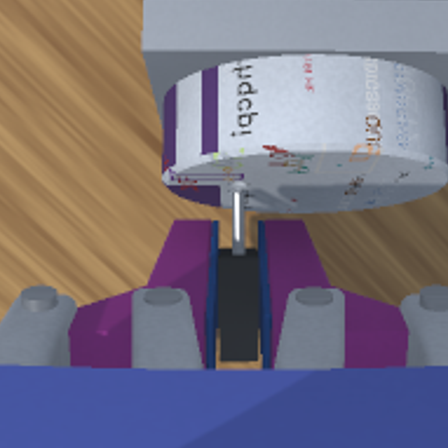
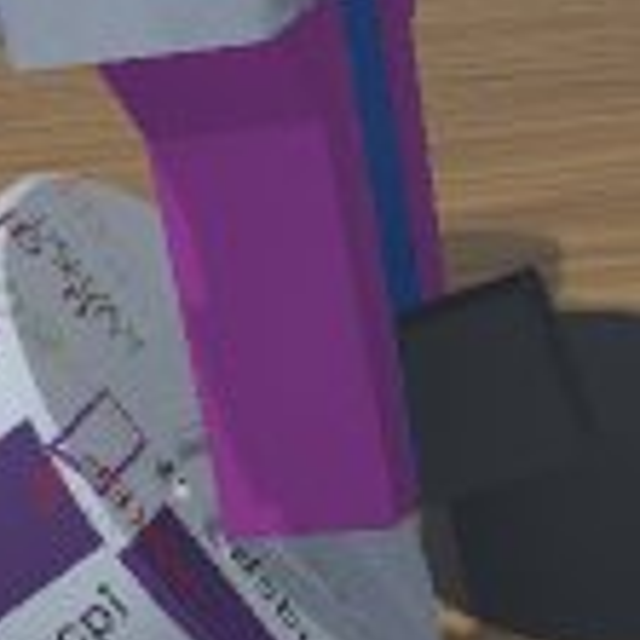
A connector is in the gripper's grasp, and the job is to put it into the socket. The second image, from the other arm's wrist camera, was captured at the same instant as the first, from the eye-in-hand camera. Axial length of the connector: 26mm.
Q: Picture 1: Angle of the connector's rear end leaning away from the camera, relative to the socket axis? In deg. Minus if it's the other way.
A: +17
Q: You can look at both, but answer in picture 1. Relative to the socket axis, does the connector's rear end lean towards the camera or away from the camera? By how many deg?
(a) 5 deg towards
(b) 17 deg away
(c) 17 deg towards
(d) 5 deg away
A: b
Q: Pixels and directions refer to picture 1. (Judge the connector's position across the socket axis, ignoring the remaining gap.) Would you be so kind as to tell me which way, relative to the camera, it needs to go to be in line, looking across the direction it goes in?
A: Away from the camera
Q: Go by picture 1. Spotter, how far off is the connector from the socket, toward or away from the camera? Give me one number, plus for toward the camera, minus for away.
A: +1.5 mm
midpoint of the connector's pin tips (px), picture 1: [238, 193]
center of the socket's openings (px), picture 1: [238, 188]
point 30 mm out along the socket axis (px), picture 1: [238, 380]
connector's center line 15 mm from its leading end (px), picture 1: [238, 288]
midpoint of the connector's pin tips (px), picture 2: [195, 480]
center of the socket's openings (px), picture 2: [196, 509]
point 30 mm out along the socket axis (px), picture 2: [560, 245]
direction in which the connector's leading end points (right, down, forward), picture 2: [-0.87, 0.28, 0.40]
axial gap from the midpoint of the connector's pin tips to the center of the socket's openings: 1.2 mm
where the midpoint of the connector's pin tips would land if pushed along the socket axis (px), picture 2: [181, 490]
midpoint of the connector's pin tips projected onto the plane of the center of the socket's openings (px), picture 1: [238, 185]
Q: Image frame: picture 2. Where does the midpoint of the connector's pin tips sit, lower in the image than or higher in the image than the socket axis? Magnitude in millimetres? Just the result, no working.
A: higher, 1.5 mm
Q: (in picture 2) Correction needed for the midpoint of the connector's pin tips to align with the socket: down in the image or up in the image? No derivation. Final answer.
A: down
